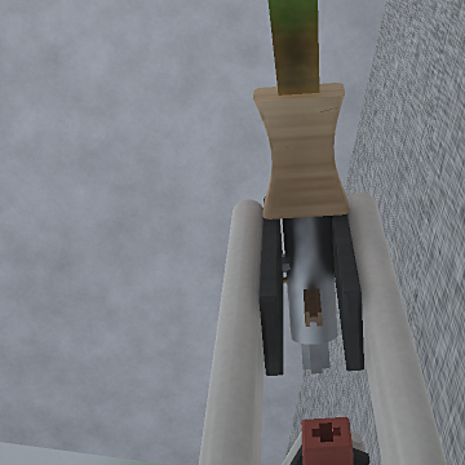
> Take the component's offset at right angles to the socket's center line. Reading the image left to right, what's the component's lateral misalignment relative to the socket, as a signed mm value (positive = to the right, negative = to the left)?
-1 mm
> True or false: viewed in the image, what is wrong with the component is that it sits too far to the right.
False
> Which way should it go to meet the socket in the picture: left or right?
Right
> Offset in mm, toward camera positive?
-3 mm
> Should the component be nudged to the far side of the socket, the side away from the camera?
No
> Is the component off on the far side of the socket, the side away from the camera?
Yes
